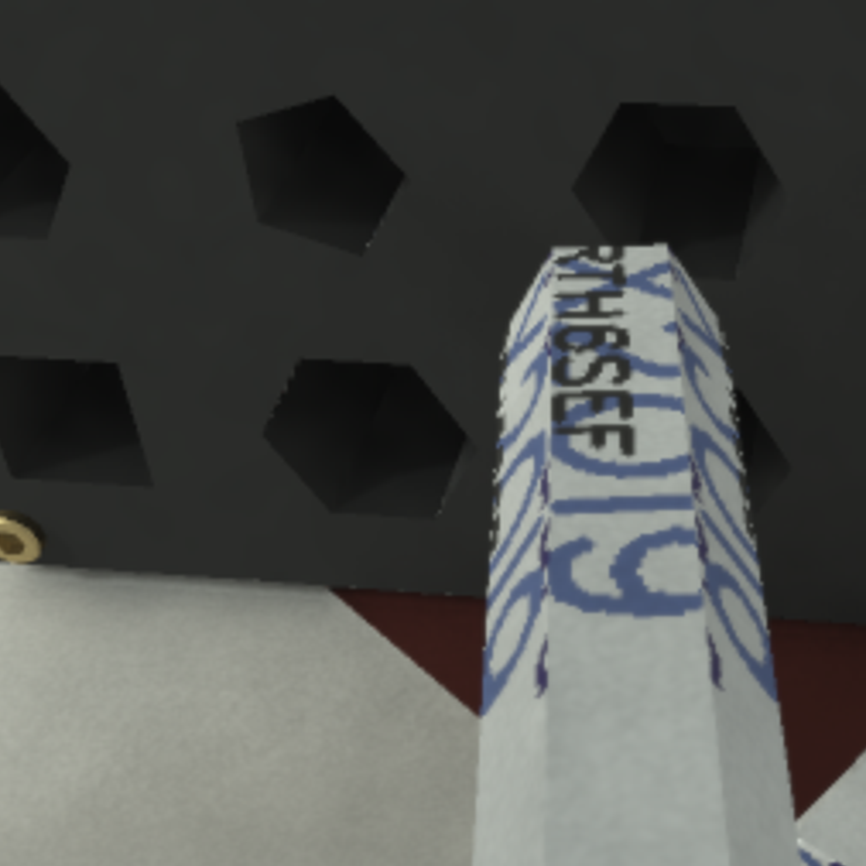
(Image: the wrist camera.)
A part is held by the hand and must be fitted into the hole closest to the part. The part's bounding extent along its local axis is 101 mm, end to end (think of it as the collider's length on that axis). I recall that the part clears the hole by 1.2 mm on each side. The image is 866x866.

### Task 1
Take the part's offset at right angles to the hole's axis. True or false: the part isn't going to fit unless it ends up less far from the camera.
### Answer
False
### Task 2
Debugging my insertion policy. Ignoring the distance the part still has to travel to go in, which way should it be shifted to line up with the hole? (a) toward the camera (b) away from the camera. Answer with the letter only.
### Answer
b
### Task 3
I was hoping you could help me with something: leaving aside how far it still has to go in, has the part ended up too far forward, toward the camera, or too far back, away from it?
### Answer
forward
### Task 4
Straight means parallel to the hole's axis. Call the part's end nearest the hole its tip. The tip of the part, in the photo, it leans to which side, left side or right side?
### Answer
left
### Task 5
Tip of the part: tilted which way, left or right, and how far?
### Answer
10° to the left
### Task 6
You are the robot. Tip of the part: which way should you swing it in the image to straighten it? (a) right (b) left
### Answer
a
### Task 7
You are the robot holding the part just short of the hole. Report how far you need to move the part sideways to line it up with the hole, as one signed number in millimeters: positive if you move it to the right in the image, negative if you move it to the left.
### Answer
+2 mm
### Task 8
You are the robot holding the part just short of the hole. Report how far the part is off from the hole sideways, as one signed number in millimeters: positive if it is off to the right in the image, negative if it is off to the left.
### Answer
-2 mm
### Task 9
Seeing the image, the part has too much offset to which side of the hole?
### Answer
The left
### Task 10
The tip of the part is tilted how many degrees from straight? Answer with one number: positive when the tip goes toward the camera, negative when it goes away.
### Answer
-5°
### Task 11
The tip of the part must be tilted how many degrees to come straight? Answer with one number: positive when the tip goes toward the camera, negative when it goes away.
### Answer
+5°
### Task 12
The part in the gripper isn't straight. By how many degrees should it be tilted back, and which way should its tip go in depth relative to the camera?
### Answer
5°, tip toward the camera
